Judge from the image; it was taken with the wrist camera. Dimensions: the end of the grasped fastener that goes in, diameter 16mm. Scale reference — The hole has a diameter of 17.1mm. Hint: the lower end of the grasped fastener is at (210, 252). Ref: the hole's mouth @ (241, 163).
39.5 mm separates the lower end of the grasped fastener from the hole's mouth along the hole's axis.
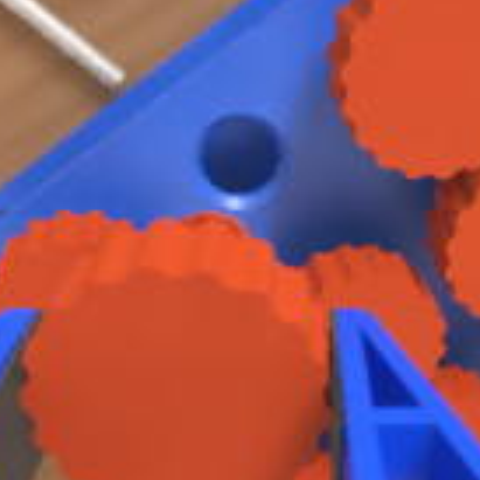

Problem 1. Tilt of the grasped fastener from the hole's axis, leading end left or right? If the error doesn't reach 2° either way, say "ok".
right
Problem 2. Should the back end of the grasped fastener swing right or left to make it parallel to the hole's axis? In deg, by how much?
8° right
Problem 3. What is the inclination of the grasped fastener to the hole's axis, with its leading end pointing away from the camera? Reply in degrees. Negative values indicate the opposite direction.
5
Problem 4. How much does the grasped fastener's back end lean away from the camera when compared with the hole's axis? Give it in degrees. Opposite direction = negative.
-5
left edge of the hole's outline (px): (201, 170)
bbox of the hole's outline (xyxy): [200, 123, 280, 200]
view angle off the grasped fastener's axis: 25°
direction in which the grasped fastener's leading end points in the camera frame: [0.00, -0.55, 0.84]
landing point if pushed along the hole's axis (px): (198, 166)
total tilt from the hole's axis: 9°
